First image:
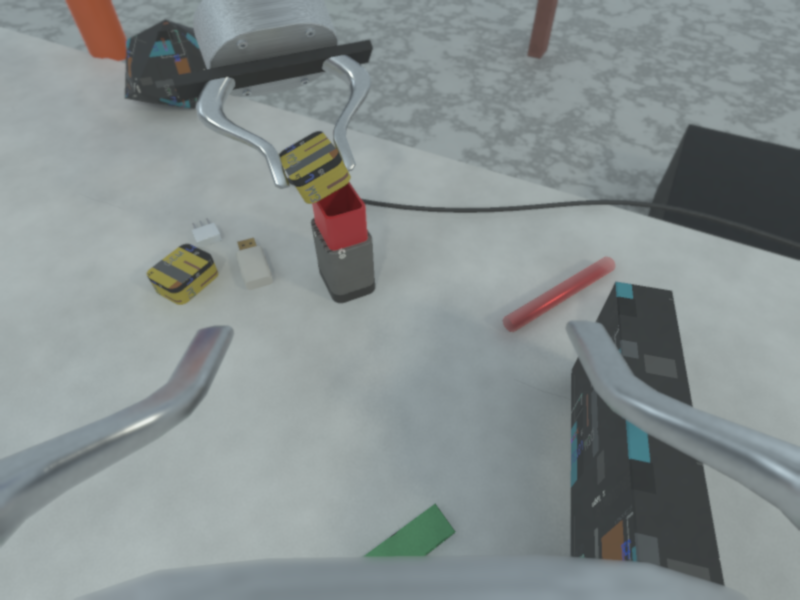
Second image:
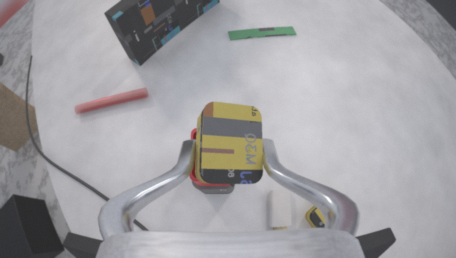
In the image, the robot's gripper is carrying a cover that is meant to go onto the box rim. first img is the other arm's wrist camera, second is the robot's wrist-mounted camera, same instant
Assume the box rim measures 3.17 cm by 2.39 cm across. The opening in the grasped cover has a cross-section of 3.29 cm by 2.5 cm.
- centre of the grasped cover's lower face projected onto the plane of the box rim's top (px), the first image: [324, 200]
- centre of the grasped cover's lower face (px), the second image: [223, 147]
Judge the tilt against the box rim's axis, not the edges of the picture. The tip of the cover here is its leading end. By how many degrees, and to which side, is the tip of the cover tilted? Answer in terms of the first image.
19° to the right
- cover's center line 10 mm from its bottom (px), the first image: [312, 163]
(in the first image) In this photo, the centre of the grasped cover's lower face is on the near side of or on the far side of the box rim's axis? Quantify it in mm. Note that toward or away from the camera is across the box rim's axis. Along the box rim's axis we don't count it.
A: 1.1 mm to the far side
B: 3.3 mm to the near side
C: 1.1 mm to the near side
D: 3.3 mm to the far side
C
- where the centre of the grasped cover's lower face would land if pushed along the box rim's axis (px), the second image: [223, 155]
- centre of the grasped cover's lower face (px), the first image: [321, 178]
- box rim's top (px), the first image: [337, 198]
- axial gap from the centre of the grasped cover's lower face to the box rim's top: 14.5 mm
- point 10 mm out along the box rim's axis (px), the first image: [335, 183]
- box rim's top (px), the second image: [210, 153]
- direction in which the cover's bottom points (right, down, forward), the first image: [0.33, 0.61, 0.72]
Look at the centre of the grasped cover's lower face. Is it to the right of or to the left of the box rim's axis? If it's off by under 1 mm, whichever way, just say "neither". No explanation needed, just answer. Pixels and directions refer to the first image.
left
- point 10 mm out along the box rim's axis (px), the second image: [209, 148]
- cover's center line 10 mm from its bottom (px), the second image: [229, 144]
